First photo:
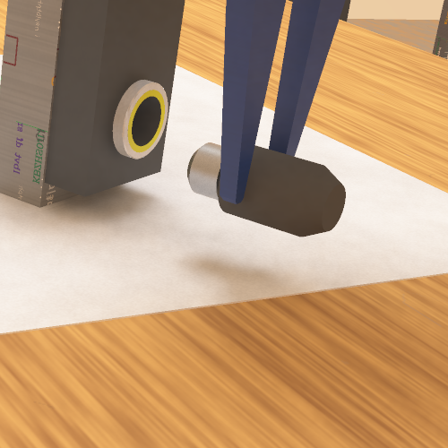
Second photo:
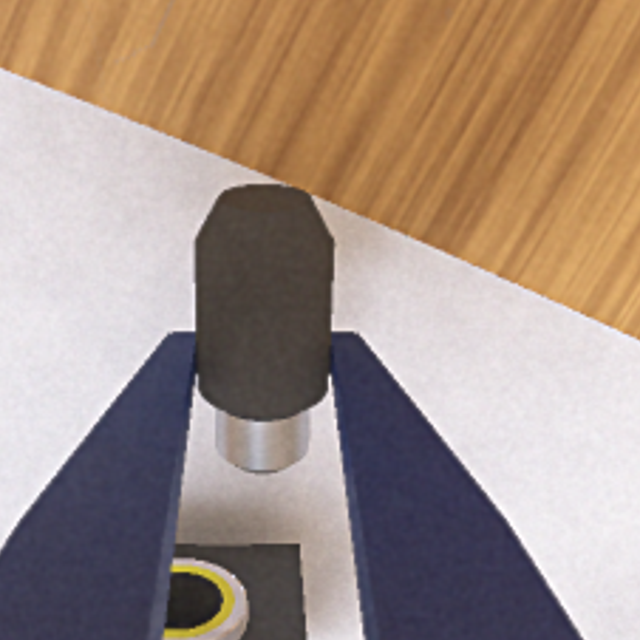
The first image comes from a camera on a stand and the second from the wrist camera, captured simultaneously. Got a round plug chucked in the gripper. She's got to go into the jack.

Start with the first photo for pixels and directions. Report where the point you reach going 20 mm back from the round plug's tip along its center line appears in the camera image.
(255, 183)
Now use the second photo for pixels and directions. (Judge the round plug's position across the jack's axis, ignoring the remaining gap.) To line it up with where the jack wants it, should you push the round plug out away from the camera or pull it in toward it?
Pull in
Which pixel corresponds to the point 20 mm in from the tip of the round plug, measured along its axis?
(263, 350)
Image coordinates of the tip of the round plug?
(262, 455)
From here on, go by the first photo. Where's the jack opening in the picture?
(146, 121)
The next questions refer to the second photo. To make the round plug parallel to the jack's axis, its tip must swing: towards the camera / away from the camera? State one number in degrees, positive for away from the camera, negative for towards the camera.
-1
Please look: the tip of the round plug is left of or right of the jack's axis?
right
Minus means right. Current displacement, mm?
-15.4 mm
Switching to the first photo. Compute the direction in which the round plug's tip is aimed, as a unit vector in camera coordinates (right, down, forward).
[-0.79, -0.29, 0.53]
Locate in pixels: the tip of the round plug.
(197, 165)
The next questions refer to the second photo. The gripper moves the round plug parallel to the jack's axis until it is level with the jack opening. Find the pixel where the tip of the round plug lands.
(261, 587)
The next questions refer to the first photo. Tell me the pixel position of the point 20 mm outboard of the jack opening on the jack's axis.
(199, 137)
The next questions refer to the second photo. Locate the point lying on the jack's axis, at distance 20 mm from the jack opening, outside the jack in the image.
(173, 513)
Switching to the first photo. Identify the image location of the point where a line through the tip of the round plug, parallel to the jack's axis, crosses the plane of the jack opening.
(117, 140)
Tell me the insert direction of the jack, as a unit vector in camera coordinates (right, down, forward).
[-0.80, -0.31, 0.52]
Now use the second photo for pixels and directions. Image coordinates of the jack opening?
(178, 600)
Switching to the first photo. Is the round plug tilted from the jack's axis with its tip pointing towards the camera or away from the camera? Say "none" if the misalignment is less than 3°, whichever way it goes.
none
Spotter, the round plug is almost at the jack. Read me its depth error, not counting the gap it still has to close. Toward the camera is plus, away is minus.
+13.3 mm
